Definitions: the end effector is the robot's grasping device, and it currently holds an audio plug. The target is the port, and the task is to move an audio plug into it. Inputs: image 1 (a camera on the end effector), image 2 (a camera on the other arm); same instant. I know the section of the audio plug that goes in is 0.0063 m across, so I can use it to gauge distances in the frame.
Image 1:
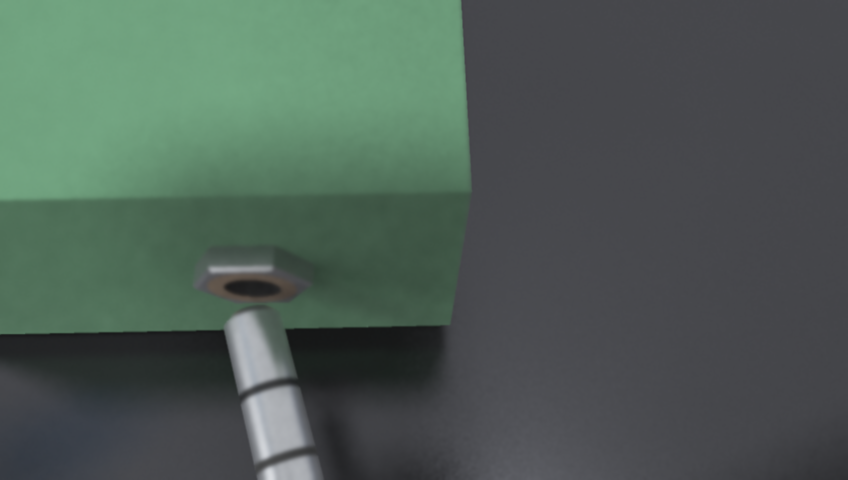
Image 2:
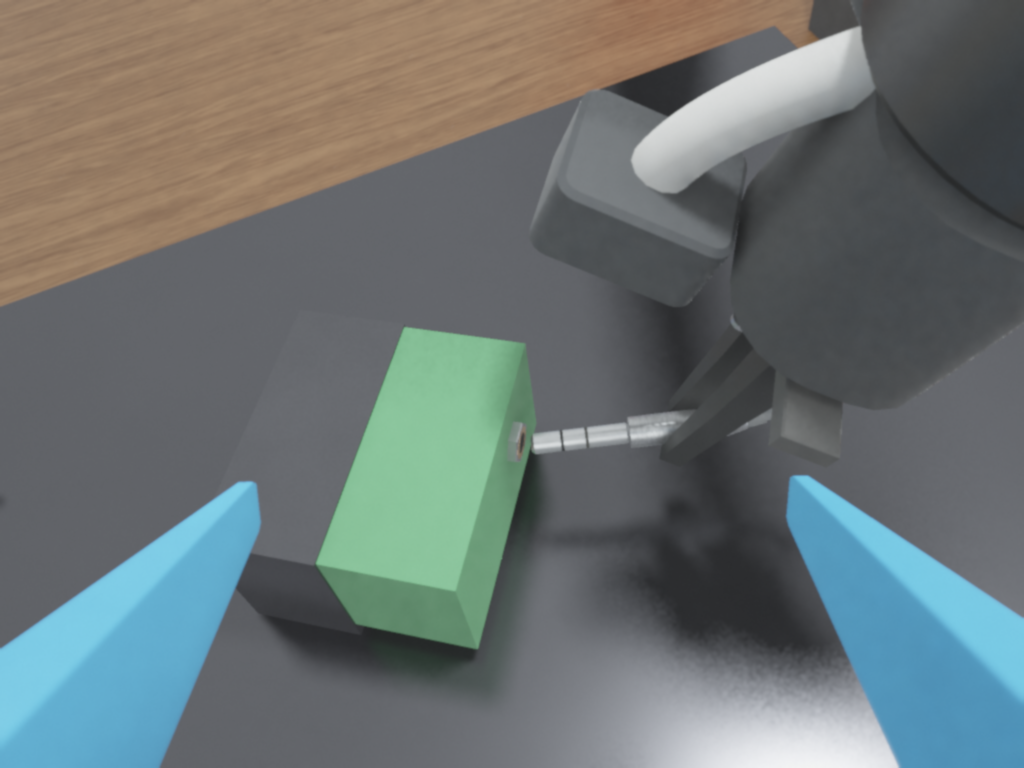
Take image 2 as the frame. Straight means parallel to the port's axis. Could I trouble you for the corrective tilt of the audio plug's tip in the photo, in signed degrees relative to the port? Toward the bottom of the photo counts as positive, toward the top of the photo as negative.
-15.7°
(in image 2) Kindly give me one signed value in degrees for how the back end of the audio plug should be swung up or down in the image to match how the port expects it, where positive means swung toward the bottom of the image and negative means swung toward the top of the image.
+15.7°
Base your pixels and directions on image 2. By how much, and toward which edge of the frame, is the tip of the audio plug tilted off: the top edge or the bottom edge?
15.7° toward the bottom edge
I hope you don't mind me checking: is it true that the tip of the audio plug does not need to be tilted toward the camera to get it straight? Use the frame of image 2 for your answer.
Yes
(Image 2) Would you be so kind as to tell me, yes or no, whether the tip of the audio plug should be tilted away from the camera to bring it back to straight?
Yes
